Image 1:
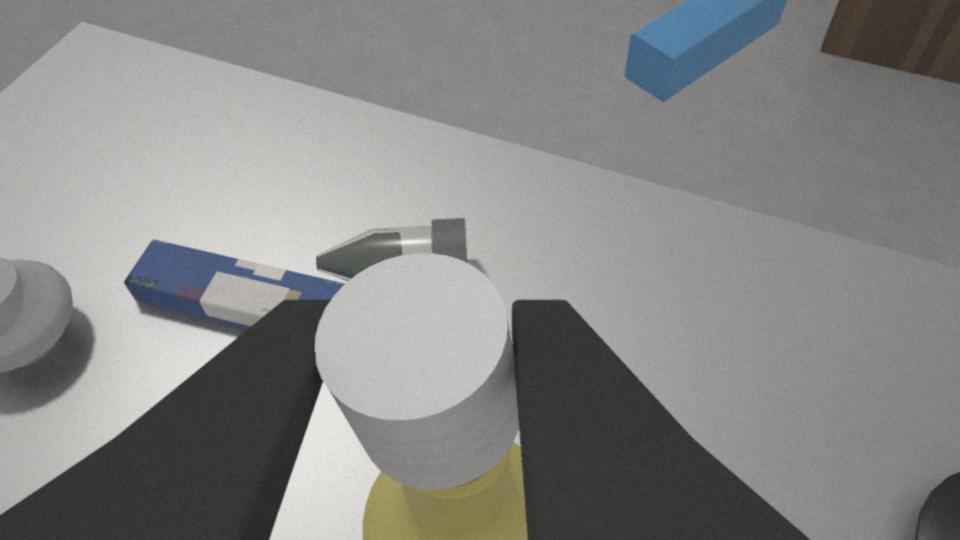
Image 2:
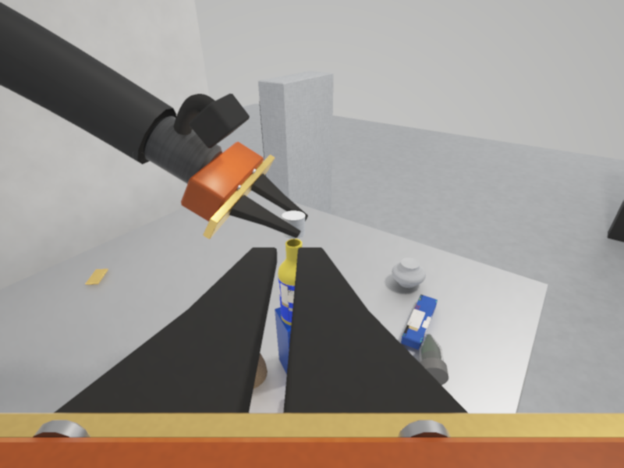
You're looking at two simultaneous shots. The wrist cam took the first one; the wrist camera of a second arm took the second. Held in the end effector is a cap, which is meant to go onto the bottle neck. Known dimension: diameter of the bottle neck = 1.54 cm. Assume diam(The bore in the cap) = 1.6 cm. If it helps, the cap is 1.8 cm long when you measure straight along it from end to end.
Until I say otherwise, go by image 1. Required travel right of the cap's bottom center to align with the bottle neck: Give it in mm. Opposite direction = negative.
+1
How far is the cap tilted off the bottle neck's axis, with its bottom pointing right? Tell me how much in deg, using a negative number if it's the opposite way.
+6.0
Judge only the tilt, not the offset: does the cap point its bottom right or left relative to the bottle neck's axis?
Right
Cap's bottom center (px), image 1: [440, 409]
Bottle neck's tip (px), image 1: [451, 440]
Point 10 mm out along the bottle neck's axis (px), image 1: [447, 405]
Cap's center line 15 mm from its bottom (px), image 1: [415, 345]
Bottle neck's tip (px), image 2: [293, 242]
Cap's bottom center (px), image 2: [293, 234]
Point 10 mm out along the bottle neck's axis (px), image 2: [293, 233]
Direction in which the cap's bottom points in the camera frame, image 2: [-0.02, 0.90, 0.43]
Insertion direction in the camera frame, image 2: [0.01, 0.85, 0.52]
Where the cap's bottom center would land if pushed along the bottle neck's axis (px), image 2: [294, 242]
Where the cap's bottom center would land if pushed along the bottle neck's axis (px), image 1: [444, 440]
